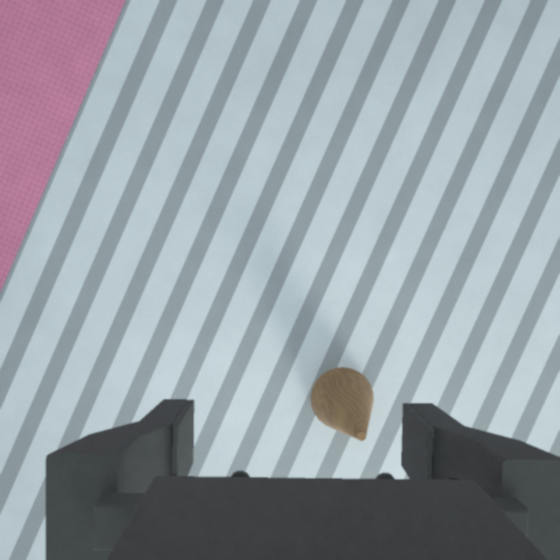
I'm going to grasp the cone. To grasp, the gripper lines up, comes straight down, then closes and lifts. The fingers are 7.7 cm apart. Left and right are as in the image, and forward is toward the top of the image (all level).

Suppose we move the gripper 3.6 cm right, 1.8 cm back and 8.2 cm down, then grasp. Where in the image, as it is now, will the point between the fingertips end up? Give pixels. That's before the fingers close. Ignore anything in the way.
(353, 408)

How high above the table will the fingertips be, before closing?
3.9 cm

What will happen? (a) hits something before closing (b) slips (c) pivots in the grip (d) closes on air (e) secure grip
e

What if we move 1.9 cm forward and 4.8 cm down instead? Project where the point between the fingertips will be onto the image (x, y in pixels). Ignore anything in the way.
(292, 354)

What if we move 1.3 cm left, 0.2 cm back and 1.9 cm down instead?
(263, 419)

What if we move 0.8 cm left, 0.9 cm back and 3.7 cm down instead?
(275, 420)

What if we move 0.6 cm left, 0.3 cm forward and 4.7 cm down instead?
(281, 388)
